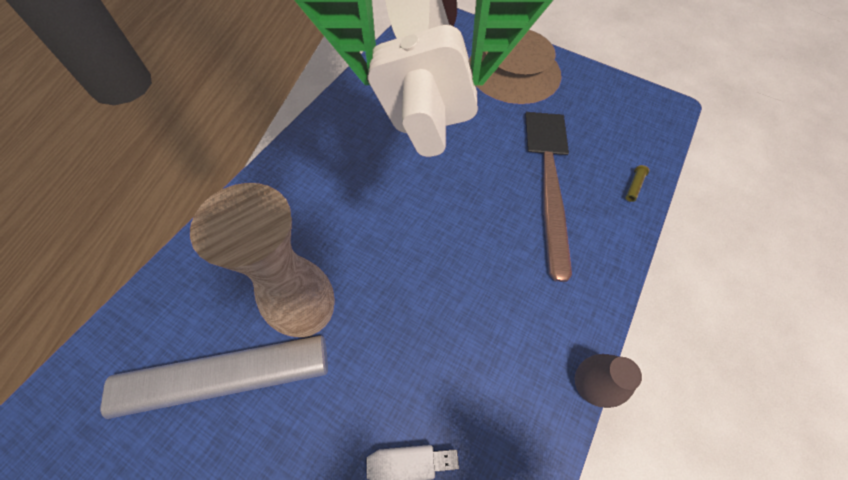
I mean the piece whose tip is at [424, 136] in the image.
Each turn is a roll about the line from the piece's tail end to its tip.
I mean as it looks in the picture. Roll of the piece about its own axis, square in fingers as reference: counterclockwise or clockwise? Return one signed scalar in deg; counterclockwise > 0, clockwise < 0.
19
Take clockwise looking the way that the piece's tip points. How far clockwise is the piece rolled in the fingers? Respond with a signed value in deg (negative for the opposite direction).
19
